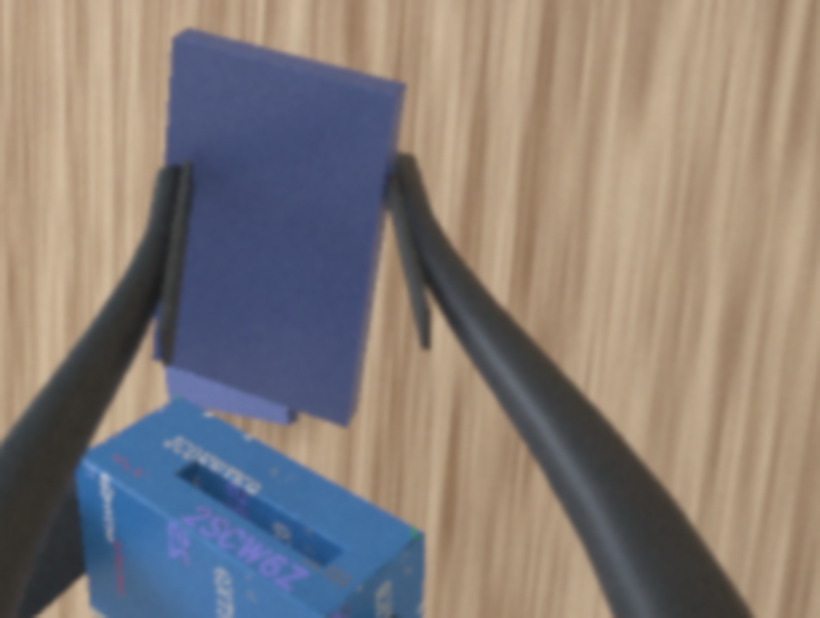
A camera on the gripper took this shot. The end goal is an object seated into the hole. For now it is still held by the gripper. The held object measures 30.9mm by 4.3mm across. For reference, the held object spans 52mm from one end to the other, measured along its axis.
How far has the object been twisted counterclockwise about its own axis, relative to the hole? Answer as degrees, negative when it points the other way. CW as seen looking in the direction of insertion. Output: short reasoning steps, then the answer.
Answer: Across its tip, its midline runs from (159, 352) to (351, 420)
Matched to the hole, that would run from (181, 335) to (332, 441)
So it's rolled about 20° counterclockwise
Final answer: +20
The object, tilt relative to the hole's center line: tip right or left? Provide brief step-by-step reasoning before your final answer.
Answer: Tip at (252, 385)
50 mm back along its center line: (286, 71)
If it were straight, that would be at (240, 57)
The difference has a component of 44.3 px right
At about 7.74 px/mm, that's 44.3 / 7.74 = 5.7 mm
Its back end leans asin(5.7 / 50) = 7° that way, so its tip points left
Final answer: Left
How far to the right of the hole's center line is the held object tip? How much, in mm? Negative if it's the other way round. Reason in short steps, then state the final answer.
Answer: Tip at (252, 385), hole at (256, 509)
Gap along the axis ≈ 21.5 mm
Pushed straight in, it lands at (257, 508)
Its miss has a component of 0.8 px right
Scale that way ≈ 6.65 px/mm
Offset = 0.8 / 6.65 = 0.1 mm
Final answer: +0.1
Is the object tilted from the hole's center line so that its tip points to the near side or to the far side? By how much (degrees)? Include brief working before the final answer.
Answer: If it were straight, the object would be seen about 57° from end-on
It's seen about 51° from end-on
Its back end leans 57 - 51 = 6° to the near side, so its tip points to the far side
Final answer: 6 degrees to the far side
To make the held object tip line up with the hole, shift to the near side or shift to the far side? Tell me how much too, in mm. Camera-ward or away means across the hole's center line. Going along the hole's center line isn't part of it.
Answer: 0.1 mm to the near side
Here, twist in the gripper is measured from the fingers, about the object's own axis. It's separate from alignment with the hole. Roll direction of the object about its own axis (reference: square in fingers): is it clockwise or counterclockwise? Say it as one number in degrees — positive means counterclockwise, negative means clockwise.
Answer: -25
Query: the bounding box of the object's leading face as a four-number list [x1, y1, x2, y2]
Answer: [151, 344, 357, 429]
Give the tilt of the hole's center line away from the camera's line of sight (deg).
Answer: 51
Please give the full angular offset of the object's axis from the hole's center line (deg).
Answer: 9
